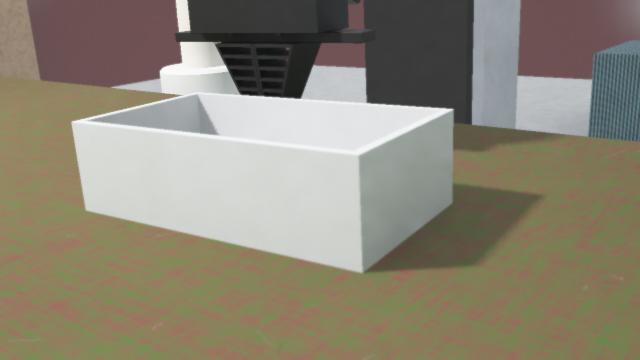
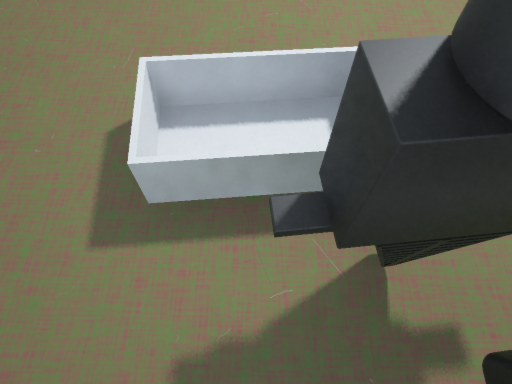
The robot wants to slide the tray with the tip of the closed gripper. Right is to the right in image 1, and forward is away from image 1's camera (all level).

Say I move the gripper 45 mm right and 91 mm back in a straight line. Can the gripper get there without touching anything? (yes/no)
no
